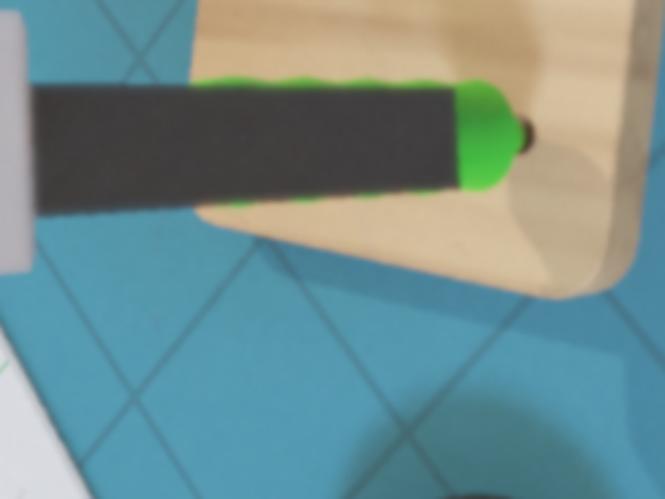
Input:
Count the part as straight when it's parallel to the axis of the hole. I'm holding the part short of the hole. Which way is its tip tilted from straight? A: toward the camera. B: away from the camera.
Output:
A
